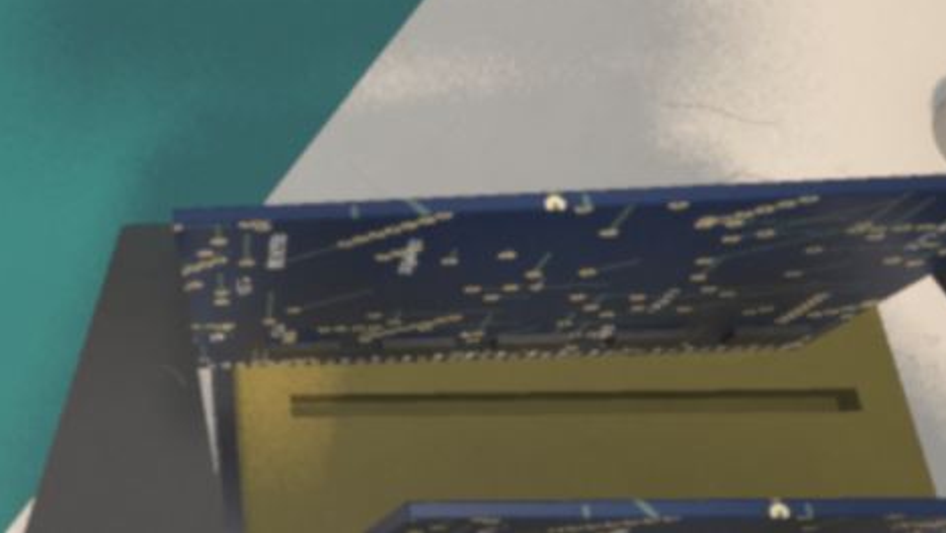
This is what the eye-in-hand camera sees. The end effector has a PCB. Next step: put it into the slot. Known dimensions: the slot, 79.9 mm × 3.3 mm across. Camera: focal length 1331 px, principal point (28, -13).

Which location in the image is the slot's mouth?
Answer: (572, 402)
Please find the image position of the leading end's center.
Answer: (486, 354)
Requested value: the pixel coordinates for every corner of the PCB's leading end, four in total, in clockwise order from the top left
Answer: (207, 357), (777, 338), (780, 351), (208, 369)
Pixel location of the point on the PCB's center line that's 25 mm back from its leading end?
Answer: (520, 311)
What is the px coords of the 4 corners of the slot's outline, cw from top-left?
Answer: (290, 394), (854, 388), (862, 411), (293, 417)
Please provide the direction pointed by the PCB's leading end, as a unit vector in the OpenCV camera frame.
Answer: [0.14, 0.45, 0.88]
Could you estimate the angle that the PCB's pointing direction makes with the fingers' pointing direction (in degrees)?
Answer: 57 deg
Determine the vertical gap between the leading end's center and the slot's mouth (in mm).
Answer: 13.9 mm
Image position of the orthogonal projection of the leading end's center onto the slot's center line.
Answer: (605, 380)
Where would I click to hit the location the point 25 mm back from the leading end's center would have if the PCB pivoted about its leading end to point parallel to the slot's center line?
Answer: (539, 302)
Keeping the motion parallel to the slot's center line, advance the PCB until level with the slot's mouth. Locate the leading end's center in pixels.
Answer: (461, 378)
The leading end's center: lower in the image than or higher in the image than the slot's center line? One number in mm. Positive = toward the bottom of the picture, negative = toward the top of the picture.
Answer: -3.6
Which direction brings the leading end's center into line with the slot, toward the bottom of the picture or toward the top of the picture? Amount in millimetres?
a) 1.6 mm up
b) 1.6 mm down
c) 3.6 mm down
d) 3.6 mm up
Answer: c
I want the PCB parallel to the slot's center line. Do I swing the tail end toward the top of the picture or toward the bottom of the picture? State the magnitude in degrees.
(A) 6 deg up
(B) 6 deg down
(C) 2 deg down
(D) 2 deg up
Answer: D
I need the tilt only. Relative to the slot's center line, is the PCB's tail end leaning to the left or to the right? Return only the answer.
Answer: Left
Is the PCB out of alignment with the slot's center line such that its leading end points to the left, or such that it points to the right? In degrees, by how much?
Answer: Right, 5 deg
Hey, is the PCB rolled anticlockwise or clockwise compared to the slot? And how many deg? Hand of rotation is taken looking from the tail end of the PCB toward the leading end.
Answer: 0 deg
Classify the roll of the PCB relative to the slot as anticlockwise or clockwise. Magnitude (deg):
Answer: 0 deg
